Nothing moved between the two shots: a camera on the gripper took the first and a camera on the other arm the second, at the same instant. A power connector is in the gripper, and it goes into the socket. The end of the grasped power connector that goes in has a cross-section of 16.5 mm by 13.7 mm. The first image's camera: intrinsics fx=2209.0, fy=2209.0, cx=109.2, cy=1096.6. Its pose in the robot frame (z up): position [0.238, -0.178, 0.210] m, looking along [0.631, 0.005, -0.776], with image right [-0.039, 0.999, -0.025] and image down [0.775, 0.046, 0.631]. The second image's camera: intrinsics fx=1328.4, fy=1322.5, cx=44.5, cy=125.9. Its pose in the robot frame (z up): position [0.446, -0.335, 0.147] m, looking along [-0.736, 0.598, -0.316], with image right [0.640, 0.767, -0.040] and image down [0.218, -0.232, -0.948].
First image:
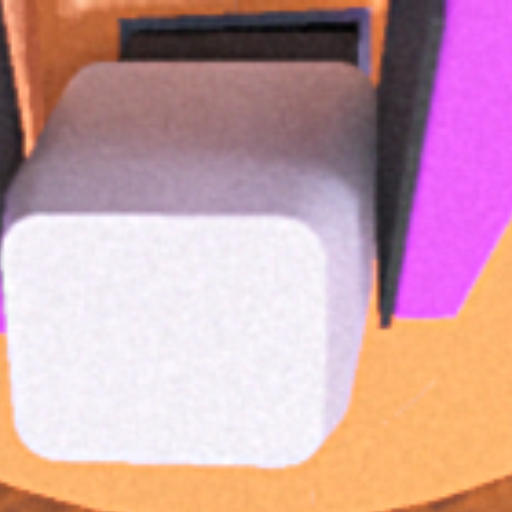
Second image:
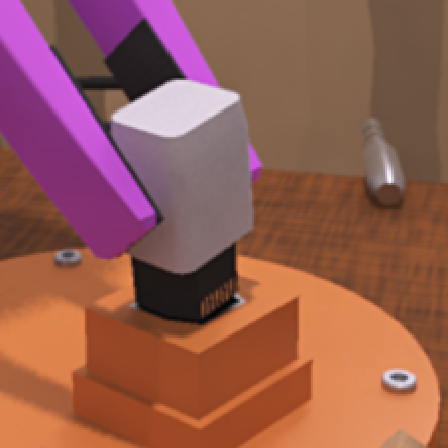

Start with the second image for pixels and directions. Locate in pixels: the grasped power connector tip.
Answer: (191, 295)
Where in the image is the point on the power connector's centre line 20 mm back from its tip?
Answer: (183, 203)
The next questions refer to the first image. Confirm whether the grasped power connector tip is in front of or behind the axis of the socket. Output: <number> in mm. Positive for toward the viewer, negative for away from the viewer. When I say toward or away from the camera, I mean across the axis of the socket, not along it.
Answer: 0.1
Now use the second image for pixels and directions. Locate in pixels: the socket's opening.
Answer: (192, 301)
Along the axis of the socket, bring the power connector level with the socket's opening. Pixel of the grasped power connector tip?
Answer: (191, 301)
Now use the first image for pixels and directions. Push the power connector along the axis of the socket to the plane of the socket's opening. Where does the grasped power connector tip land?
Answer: (243, 124)
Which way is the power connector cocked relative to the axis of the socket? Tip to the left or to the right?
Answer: right
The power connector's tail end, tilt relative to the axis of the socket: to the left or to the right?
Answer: left
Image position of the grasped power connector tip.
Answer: (244, 130)
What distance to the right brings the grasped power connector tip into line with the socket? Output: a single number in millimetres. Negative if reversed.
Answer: 0.1
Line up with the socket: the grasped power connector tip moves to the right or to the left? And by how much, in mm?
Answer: 0.1 mm right
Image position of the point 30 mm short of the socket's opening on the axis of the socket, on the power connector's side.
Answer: (255, 259)
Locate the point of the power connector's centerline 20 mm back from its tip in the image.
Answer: (208, 227)
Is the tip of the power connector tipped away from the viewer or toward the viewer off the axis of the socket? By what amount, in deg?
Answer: 1.5° toward
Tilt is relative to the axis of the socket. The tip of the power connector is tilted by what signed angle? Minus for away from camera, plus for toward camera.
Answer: +1.5°
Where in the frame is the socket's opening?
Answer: (245, 125)
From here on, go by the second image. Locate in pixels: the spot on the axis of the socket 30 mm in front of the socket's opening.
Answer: (191, 153)
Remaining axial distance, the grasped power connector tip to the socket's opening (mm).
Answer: 1.4 mm
